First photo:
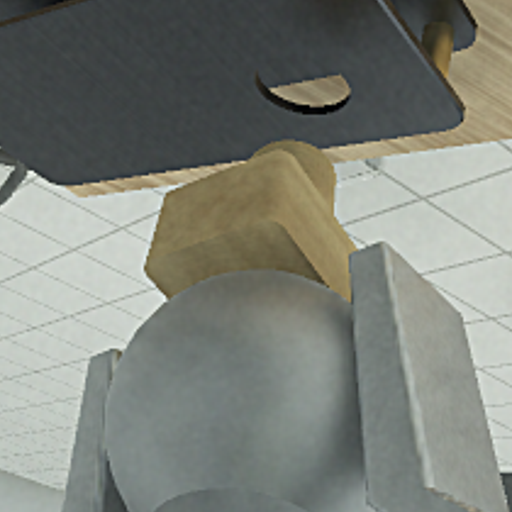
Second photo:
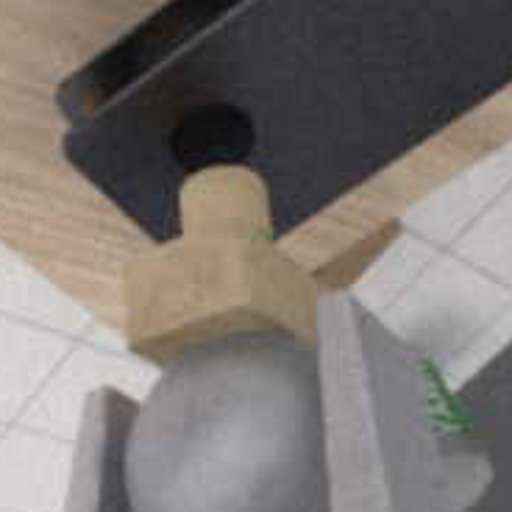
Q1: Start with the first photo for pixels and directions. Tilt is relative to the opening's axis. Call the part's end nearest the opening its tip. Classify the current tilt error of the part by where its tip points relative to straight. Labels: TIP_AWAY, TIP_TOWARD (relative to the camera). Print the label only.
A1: TIP_AWAY

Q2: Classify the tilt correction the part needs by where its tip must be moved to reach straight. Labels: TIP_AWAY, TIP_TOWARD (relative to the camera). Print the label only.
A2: TIP_TOWARD

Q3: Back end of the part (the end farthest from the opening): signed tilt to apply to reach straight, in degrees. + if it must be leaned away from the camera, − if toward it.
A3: 20.6°

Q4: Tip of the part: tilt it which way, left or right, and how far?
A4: 3.7° to the right

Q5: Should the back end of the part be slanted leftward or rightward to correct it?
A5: It should be slanted leftward.

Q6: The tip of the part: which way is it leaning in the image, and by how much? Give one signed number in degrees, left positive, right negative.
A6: 3.7°

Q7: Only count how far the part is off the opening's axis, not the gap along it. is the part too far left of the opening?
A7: no
